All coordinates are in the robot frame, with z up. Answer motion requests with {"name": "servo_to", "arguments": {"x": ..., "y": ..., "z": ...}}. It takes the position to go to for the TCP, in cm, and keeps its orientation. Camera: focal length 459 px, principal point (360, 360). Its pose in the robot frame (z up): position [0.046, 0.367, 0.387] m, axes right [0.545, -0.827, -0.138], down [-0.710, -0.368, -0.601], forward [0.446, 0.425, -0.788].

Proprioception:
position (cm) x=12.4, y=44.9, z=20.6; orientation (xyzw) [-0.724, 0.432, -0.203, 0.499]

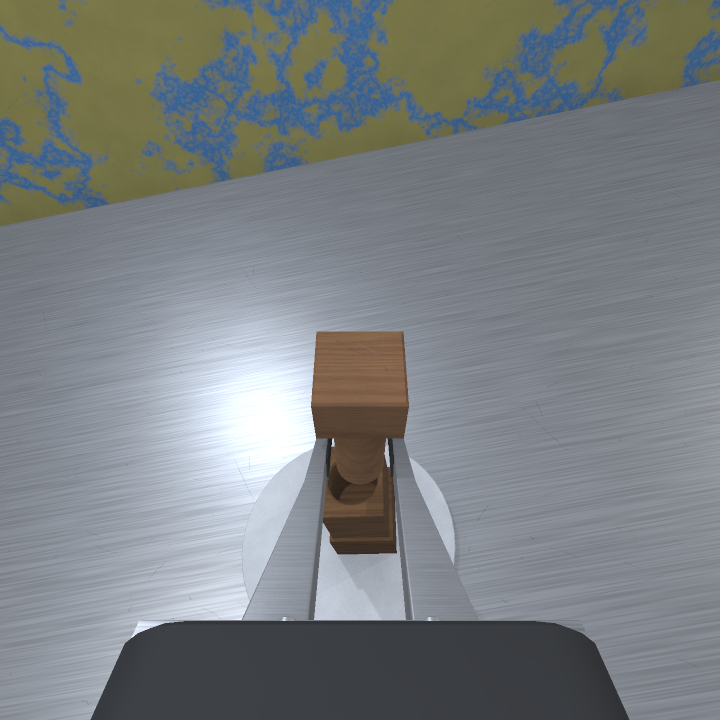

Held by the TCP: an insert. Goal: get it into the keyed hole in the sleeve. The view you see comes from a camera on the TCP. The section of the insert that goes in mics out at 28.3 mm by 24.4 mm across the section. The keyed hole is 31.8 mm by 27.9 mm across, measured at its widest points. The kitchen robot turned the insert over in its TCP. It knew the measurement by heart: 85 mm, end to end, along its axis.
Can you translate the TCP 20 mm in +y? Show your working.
Now at x=12.4, y=44.9, z=20.6
Move by x=0.0, y=2.0, z=0.0
x: 12.4 + 0.0 = 12.4
y: 44.9 + 2.0 = 46.9
z: 20.6 + 0.0 = 20.6
Answer: {"name": "servo_to", "arguments": {"x": 12.4, "y": 46.9, "z": 20.6}}
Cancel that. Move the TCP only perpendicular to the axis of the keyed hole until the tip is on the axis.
{"name": "servo_to", "arguments": {"x": 12.0, "y": 45.5, "z": 20.6}}
